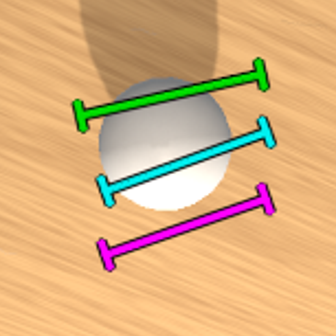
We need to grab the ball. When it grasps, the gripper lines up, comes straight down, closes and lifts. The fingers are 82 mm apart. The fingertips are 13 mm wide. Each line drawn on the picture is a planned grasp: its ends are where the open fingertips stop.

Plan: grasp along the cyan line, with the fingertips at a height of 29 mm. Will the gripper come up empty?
No.
